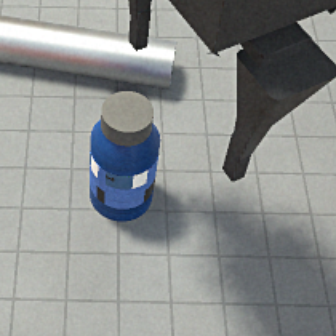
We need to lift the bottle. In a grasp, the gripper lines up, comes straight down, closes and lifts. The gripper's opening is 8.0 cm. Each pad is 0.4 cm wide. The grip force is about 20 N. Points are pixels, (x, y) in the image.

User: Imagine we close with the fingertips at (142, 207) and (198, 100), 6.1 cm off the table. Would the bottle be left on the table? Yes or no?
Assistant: Yes
